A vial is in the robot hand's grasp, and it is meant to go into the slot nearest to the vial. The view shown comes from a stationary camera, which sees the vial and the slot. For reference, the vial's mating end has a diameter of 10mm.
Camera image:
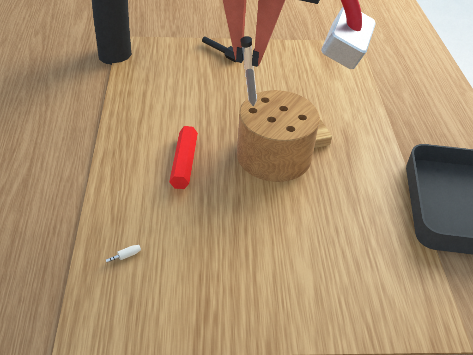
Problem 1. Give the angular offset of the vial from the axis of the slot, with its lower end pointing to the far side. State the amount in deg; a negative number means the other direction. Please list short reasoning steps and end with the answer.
Lower end at (253, 105)
50 mm back along its center line: (249, 73)
If it were straight, that would be at (256, 69)
The difference has a component of 3.2 px to the near side
At about 0.52 px/mm, that's 3.2 / 0.52 = 6.2 mm
Its rear end leans asin(6.2 / 50) = 7° that way, so its lower end points to the far side
So: 7
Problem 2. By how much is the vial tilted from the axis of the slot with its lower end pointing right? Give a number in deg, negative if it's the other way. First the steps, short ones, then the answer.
Lower end at (253, 105)
50 mm back along its center line: (249, 73)
If it were straight, that would be at (256, 69)
The difference has a component of 6.4 px left
At about 0.91 px/mm, that's 6.4 / 0.91 = 7.0 mm
Its rear end leans asin(7.0 / 50) = 8° that way, so its lower end points right
So: 8
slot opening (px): (252, 110)
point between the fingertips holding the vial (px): (247, 62)
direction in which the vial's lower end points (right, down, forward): [0.11, 0.61, 0.78]
